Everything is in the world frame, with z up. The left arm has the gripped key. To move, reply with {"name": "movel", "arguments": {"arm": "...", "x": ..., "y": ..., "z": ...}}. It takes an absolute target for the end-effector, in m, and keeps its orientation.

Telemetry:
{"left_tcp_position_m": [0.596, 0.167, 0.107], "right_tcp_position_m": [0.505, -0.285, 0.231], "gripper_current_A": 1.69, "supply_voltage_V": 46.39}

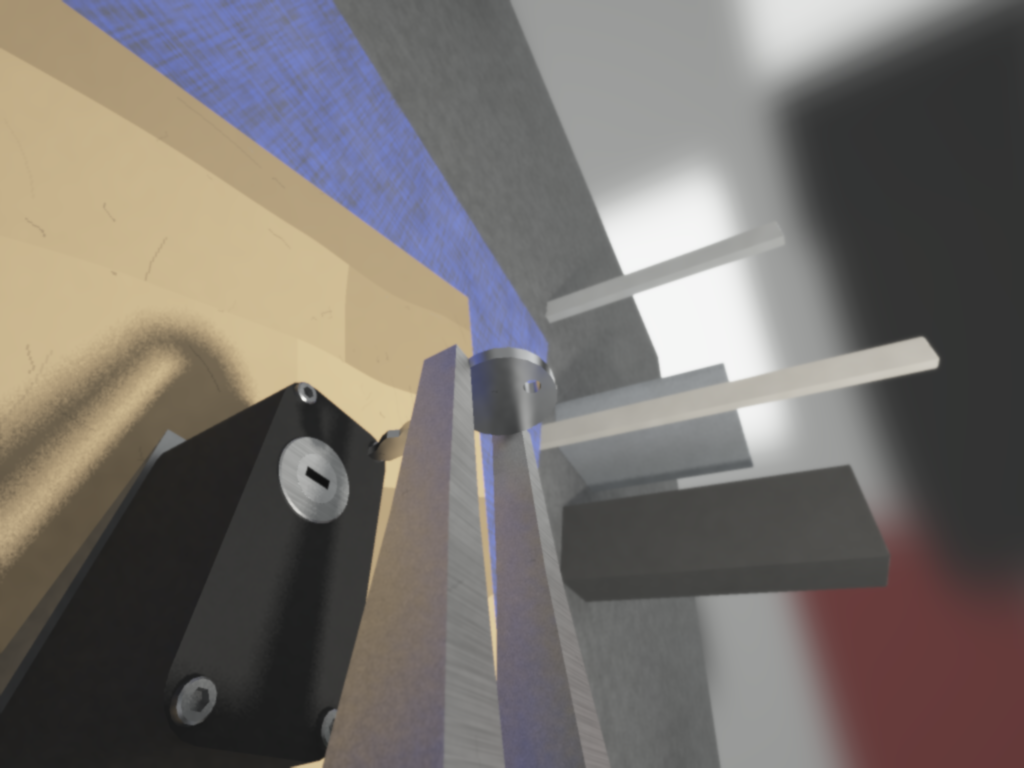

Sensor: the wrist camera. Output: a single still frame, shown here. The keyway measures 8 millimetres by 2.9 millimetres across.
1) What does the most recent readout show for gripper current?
1.69 A
